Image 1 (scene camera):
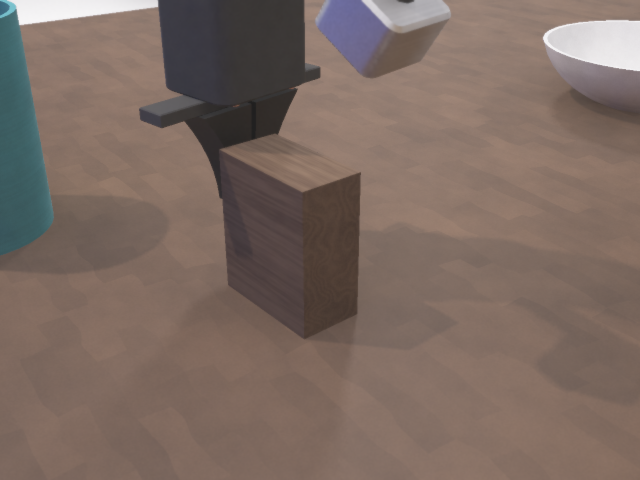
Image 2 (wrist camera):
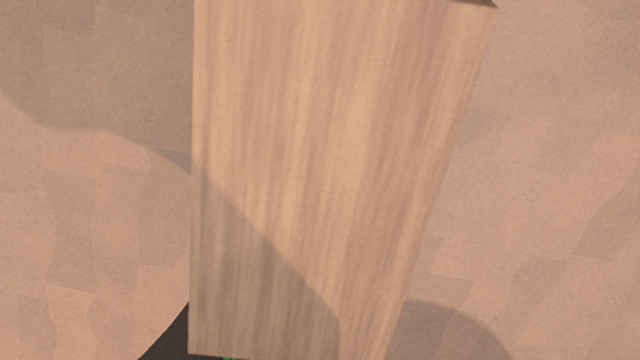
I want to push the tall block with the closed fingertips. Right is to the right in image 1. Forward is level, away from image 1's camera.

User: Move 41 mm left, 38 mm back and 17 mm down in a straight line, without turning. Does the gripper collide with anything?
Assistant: No
